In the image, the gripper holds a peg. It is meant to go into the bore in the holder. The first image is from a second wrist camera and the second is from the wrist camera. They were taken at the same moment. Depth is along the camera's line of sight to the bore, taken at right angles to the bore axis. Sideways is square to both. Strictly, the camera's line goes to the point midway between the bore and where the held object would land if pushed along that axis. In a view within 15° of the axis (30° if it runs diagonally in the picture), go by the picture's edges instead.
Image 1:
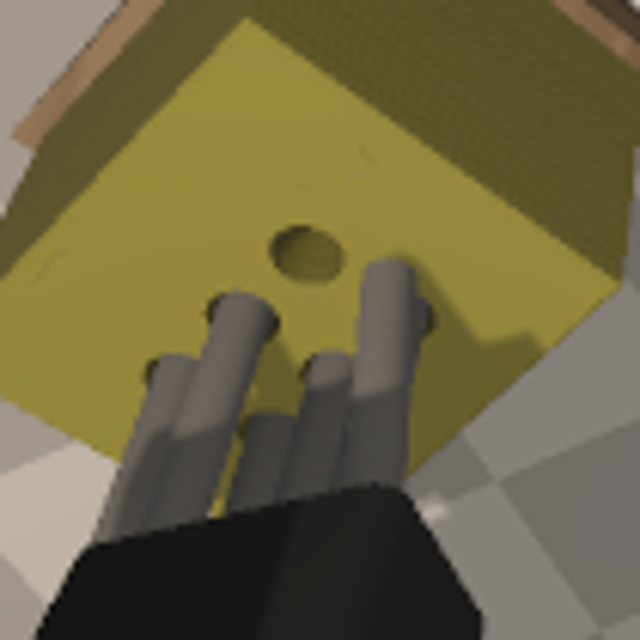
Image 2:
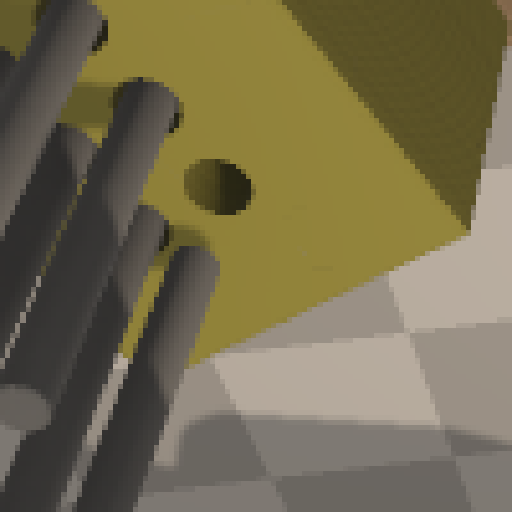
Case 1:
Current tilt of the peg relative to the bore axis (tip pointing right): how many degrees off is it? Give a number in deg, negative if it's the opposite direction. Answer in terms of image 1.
-6

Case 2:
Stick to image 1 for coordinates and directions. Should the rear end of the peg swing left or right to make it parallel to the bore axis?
Left
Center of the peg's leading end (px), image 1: (389, 277)
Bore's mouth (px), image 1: (307, 255)
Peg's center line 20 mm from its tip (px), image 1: (378, 440)
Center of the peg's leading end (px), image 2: (196, 261)
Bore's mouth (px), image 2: (218, 187)
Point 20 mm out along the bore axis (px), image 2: (163, 339)
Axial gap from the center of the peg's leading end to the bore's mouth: 2.3 mm
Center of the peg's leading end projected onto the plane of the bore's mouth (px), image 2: (202, 245)
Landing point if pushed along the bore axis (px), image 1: (393, 261)

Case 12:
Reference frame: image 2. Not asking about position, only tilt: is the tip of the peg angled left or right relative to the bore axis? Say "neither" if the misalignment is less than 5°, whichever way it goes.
neither
